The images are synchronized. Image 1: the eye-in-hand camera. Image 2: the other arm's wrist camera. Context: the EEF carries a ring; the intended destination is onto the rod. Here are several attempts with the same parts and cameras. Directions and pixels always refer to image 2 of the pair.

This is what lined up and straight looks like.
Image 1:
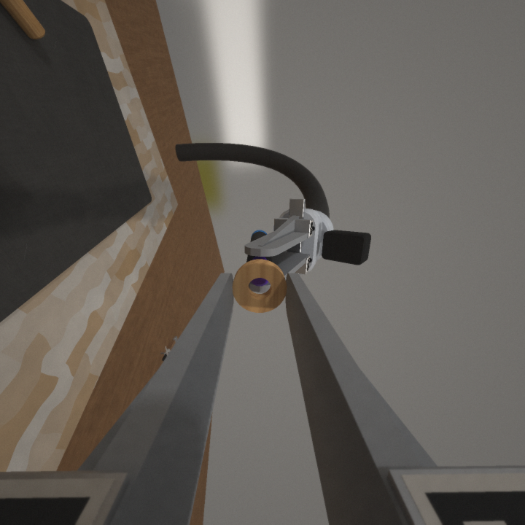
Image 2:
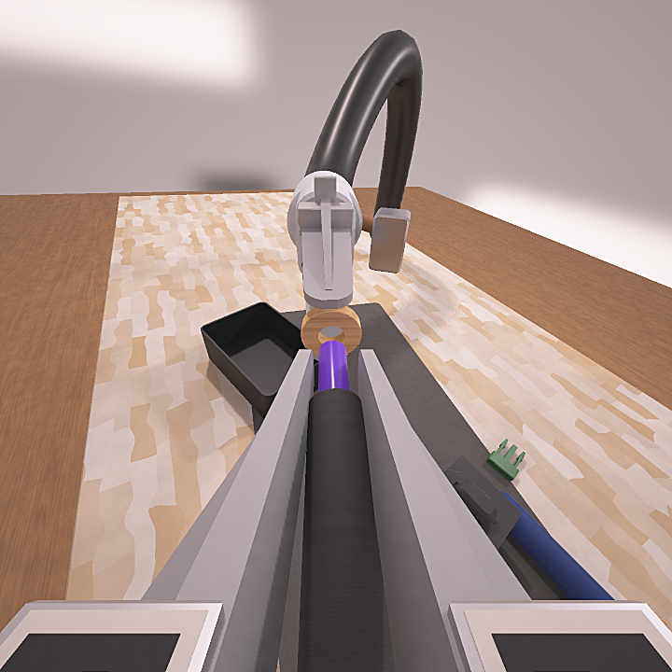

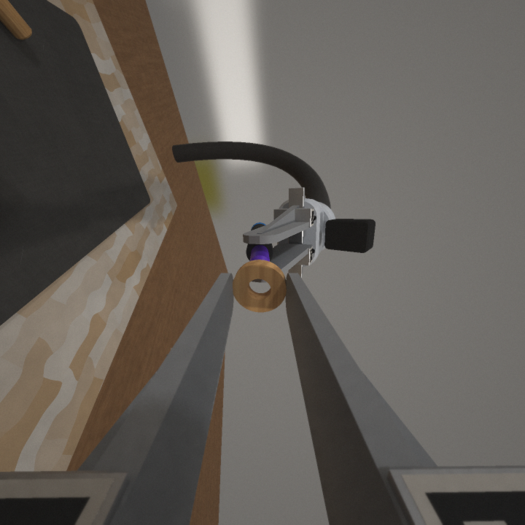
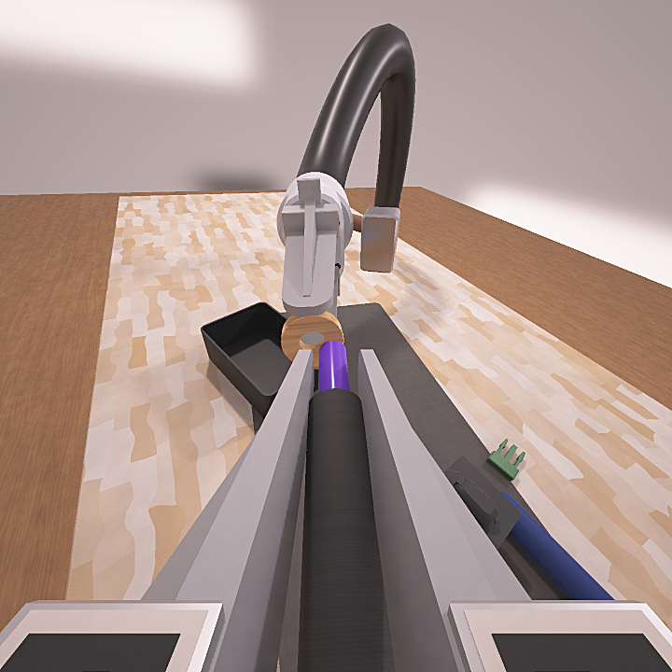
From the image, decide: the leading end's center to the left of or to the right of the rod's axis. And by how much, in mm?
8.5 mm left
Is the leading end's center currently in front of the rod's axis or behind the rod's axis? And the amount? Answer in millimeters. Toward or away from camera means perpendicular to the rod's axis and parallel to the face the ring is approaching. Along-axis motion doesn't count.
0.2 mm behind
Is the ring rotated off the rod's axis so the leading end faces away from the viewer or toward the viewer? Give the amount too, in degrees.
6° toward

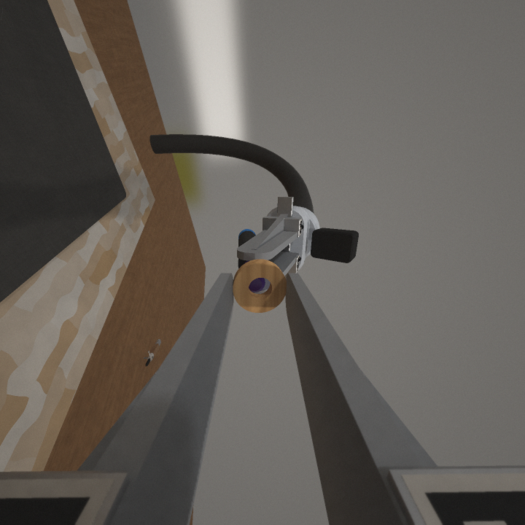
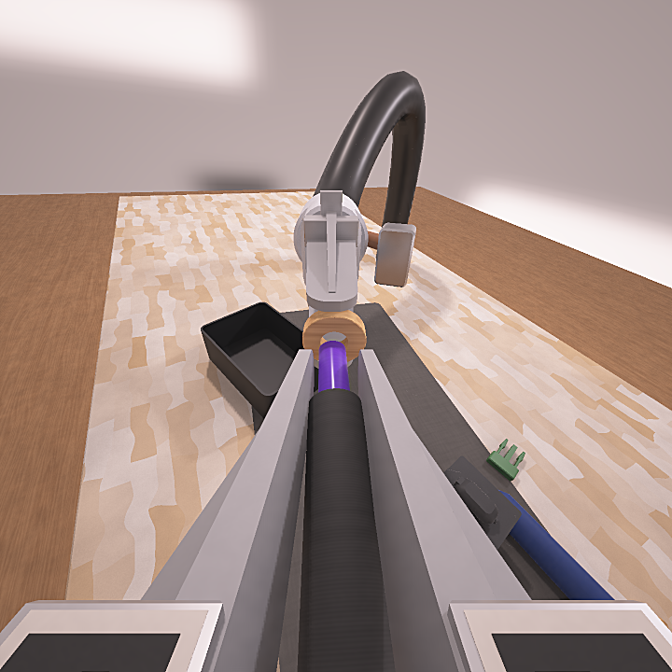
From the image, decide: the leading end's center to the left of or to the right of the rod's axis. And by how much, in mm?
1.1 mm right
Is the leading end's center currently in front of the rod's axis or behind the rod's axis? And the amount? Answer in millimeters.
2.0 mm in front
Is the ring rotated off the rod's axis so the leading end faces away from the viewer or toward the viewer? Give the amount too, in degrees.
1° away

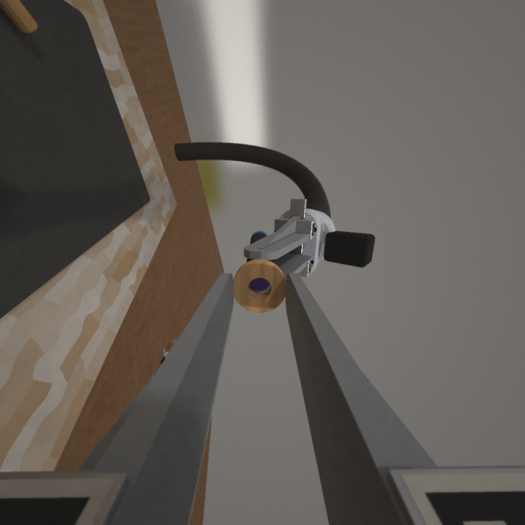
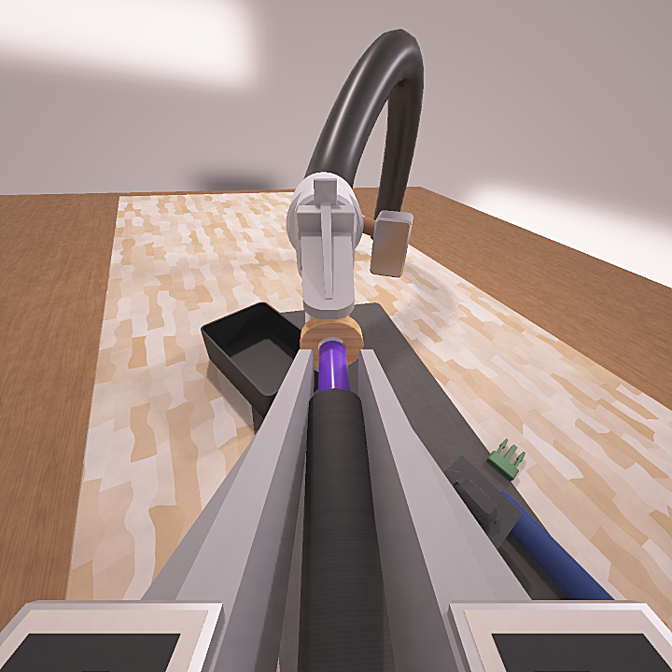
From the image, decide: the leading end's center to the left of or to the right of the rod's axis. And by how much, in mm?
0.1 mm left
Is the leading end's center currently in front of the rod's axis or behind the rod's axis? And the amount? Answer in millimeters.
0.0 mm
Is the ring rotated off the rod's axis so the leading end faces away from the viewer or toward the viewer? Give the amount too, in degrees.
0°

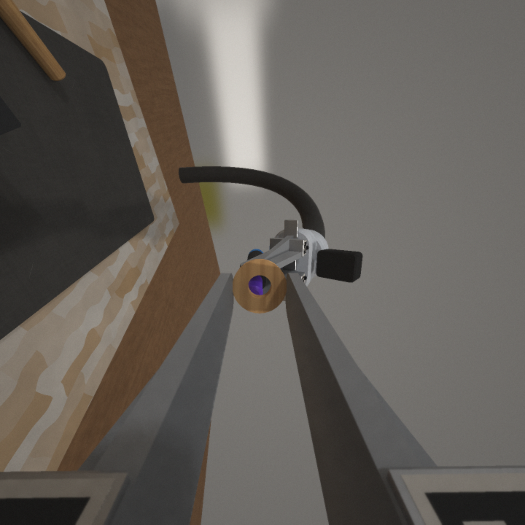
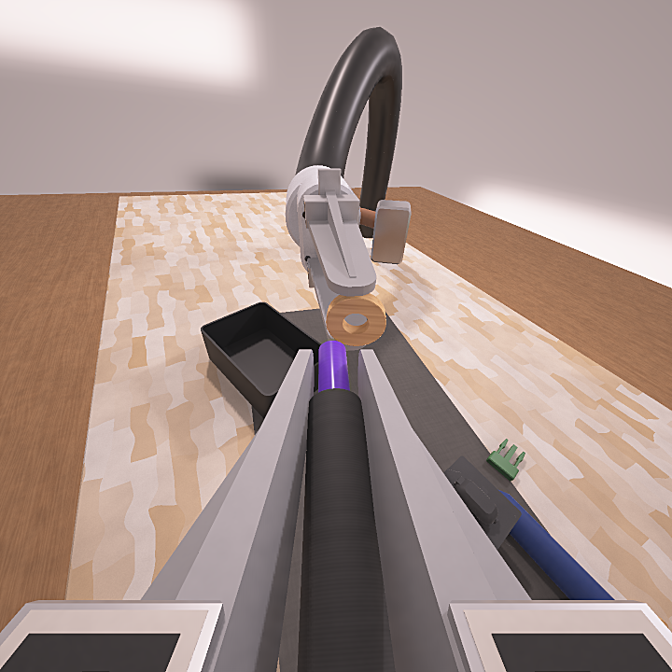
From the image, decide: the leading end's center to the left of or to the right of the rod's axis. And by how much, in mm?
11.8 mm right
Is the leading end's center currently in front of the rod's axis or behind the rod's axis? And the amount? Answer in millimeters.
2.5 mm in front
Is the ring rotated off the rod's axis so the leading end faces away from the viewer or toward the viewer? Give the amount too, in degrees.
1° toward
